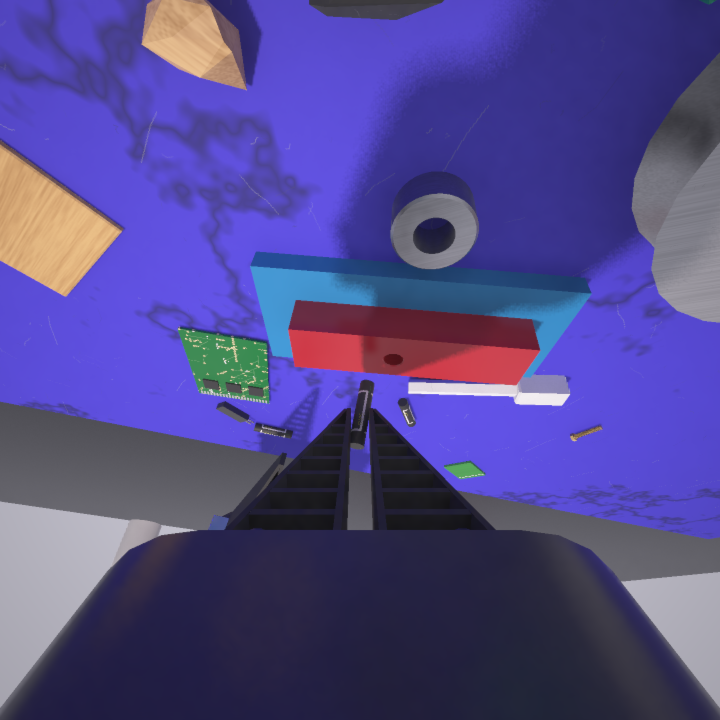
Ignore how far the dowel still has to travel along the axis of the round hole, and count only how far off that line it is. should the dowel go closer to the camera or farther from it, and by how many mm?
closer to the camera, 5 mm
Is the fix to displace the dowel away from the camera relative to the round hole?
No
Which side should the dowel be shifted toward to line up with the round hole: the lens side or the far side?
the lens side
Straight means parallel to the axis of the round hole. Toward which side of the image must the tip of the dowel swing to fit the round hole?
Left
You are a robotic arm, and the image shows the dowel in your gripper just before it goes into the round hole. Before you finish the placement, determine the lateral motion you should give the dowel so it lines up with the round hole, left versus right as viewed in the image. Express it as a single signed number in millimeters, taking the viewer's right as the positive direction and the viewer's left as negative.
+11 mm
